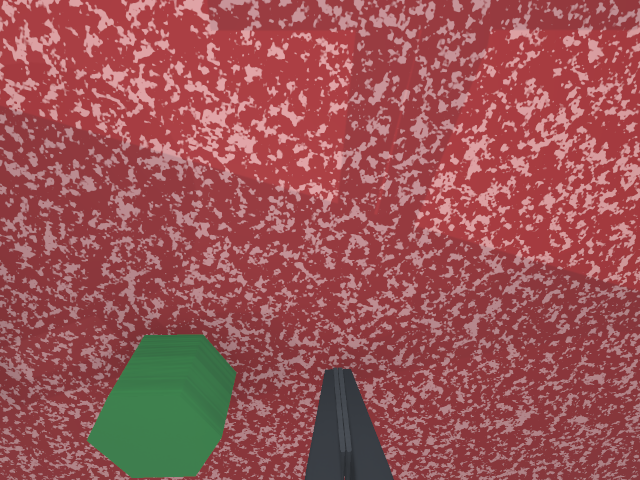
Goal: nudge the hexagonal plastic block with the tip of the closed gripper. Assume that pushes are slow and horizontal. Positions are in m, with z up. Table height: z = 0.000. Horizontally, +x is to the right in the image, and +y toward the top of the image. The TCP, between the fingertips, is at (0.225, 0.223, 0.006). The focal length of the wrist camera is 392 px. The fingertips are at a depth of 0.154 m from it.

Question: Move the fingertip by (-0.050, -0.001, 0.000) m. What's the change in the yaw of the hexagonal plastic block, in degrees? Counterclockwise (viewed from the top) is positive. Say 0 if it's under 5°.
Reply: 0
